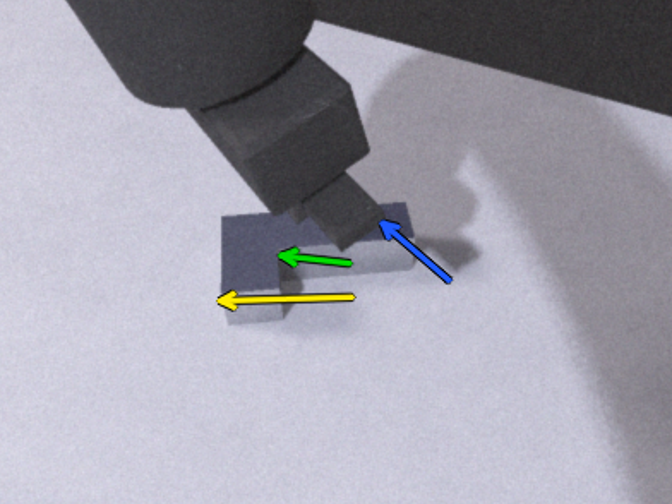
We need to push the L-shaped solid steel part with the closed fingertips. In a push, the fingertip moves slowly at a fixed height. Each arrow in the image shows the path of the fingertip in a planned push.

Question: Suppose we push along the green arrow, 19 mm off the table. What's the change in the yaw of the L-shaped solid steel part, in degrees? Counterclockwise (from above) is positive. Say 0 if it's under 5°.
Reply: 0
